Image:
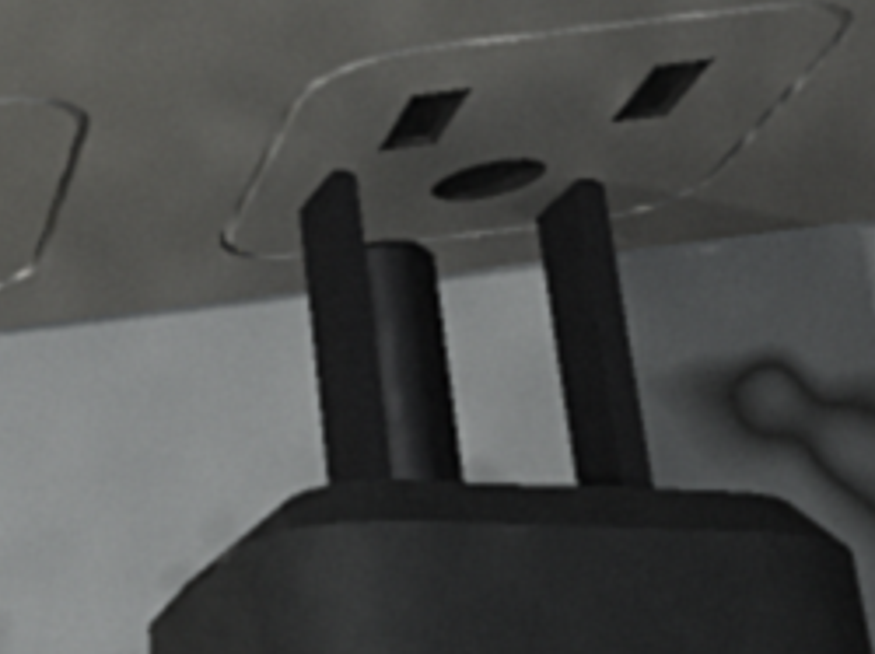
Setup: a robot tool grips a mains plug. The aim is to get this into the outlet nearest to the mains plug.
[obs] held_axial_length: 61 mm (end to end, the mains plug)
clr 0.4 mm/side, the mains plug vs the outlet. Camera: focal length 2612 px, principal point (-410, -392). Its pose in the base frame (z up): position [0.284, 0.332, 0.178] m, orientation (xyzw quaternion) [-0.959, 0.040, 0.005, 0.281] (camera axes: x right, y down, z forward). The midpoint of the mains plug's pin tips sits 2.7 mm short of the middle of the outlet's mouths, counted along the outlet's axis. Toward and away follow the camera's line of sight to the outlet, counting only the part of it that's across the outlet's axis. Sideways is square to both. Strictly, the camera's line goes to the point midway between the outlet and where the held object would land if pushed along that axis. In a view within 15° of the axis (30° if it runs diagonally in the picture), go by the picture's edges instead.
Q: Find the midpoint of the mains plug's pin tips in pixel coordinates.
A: (419, 218)
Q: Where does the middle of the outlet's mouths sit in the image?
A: (516, 141)
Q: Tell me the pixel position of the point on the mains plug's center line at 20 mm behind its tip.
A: (469, 607)
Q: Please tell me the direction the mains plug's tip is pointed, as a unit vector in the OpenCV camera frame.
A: [0.03, -0.87, 0.50]
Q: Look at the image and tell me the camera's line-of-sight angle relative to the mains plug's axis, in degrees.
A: 73.7 degrees
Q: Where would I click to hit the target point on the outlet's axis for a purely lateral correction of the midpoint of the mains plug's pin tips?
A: (531, 189)
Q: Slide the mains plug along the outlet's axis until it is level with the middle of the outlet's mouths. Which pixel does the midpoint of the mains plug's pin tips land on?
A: (405, 171)
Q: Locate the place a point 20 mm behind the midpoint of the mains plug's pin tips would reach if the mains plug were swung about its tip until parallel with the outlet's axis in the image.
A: (532, 600)
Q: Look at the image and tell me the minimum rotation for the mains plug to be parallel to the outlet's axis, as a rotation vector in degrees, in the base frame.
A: [-3, 0, 8]
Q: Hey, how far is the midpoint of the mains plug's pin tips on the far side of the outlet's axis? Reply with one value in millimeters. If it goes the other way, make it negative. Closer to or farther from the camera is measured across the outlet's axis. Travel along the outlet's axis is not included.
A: +0.7
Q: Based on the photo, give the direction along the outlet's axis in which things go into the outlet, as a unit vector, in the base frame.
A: [-0.04, 1.00, 0.00]
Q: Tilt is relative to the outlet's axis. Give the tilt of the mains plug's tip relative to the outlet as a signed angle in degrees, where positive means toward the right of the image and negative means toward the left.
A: +8.9°
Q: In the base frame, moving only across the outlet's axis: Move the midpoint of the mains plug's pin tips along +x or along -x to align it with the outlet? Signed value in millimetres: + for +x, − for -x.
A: +5.5
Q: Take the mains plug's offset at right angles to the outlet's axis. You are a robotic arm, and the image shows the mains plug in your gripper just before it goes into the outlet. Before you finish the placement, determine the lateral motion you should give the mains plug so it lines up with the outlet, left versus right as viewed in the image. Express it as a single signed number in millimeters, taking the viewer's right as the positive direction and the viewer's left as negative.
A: +6.1 mm
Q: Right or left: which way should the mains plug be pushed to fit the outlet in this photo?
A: It should be pushed to the right.
